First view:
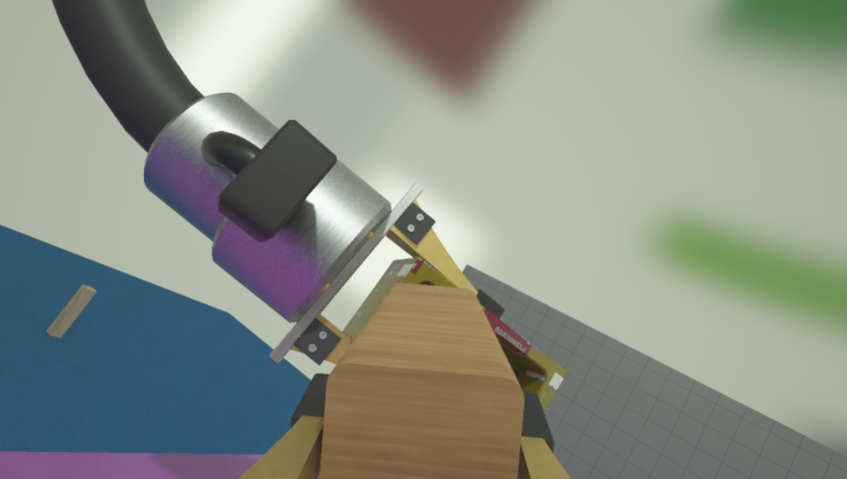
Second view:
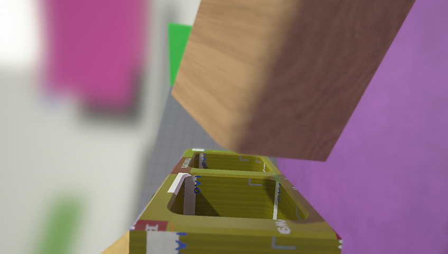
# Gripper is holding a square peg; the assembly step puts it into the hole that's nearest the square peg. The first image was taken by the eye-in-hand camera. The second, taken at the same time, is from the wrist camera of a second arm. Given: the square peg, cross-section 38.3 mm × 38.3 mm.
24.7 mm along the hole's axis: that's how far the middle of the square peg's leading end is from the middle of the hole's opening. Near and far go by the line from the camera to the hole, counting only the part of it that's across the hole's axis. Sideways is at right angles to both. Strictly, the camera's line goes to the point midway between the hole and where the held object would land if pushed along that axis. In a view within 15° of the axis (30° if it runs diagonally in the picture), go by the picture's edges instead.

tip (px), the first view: [430, 328]
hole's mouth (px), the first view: [432, 334]
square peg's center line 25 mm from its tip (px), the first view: [428, 343]
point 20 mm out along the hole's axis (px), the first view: [446, 339]
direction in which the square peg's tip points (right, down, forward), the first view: [0.03, -0.04, 1.00]
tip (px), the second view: [246, 124]
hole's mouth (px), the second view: [234, 190]
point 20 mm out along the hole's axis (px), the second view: [238, 135]
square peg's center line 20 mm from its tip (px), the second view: [273, 60]
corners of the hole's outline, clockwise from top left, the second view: [186, 172], [277, 177], [310, 219], [166, 212]
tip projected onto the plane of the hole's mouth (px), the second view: [240, 203]
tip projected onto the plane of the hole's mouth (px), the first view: [413, 323]

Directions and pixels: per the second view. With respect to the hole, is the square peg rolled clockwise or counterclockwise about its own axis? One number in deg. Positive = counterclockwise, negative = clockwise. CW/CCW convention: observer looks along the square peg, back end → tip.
32

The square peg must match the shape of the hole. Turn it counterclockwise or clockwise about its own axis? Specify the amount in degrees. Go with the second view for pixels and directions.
32° clockwise

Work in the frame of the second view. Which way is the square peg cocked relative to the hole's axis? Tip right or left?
left

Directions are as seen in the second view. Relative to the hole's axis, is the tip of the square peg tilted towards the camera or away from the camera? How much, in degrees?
11° away

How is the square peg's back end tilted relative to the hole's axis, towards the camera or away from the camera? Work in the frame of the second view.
towards

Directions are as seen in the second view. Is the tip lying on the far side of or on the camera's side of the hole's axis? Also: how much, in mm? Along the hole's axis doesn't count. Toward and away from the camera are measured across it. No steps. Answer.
11.1 mm to the camera's side
